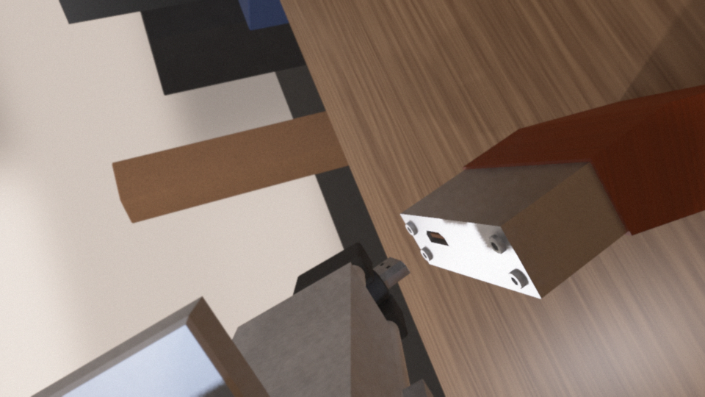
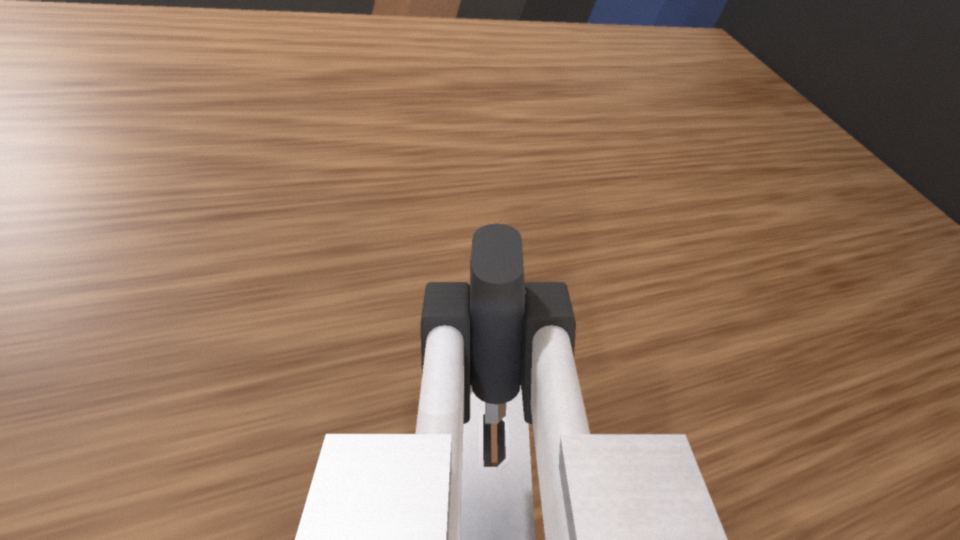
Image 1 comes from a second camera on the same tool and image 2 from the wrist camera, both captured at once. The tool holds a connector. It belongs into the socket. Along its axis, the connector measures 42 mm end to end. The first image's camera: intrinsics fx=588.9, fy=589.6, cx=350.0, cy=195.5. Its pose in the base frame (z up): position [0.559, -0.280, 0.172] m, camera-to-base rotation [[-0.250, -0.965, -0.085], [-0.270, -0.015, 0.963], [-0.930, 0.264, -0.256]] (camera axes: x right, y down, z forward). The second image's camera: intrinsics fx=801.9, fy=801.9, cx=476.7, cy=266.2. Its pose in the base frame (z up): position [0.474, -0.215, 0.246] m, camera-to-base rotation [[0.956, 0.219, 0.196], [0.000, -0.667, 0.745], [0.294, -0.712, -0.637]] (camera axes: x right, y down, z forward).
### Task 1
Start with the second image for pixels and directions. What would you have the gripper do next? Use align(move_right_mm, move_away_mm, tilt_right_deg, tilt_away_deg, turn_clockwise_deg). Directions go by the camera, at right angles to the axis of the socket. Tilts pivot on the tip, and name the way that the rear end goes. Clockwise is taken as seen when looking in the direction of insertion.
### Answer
align(0.0, 0.0, 0, 0, 0)
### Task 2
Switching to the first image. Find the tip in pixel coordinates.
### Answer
[399, 264]
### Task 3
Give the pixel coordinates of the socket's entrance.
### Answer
[436, 237]
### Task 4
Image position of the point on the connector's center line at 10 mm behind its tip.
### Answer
[374, 281]
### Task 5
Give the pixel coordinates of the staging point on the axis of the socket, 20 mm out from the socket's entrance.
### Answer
[387, 272]
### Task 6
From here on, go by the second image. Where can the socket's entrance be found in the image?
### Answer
[494, 439]
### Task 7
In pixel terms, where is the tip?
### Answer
[495, 398]
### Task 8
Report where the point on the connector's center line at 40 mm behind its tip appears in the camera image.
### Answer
[497, 260]
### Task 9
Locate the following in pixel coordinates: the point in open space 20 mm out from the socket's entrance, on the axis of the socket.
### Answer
[495, 383]
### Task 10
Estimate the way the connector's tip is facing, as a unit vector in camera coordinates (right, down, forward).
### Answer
[0.00, 0.75, 0.67]
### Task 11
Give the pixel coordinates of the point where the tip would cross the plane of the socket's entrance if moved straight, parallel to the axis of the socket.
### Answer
[494, 439]
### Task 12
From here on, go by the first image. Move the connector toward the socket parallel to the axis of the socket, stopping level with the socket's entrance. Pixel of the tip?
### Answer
[436, 237]
